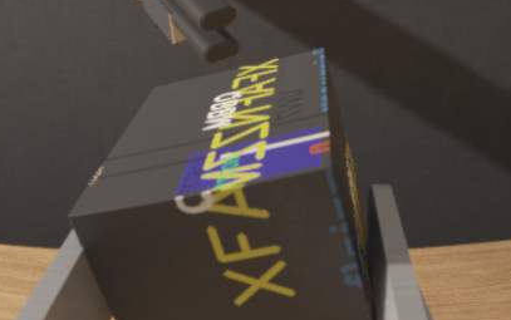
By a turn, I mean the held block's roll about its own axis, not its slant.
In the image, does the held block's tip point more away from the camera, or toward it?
away

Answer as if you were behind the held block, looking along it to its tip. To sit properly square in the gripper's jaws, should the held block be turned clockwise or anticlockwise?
clockwise

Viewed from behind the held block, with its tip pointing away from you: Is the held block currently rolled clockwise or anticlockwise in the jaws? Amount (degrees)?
14° anticlockwise
